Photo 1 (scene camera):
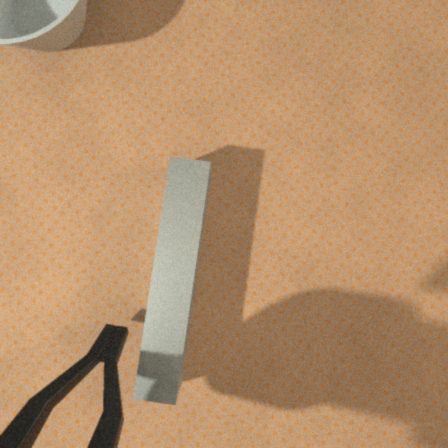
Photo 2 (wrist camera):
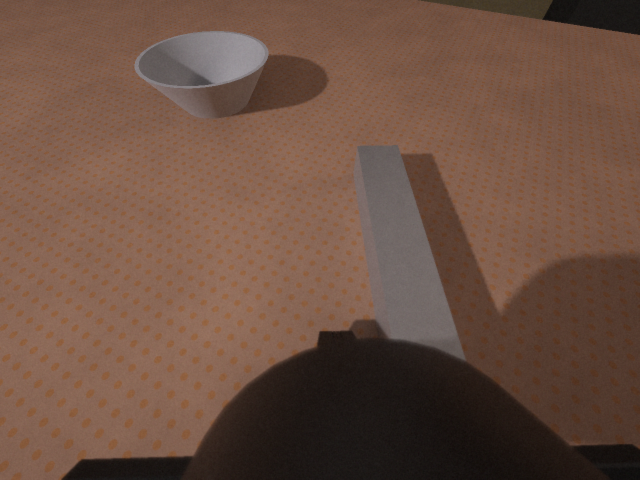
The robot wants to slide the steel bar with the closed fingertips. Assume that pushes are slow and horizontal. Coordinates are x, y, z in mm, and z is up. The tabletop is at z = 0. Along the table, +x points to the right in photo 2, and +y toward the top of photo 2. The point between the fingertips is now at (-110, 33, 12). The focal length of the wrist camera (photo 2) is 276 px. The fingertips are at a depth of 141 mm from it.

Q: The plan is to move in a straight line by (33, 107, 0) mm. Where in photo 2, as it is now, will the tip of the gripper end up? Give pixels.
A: (375, 189)

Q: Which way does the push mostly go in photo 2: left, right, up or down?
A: up

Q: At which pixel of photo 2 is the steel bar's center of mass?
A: (396, 255)

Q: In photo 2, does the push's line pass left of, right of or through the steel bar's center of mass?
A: Left of it

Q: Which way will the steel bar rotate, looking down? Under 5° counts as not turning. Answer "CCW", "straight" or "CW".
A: CW
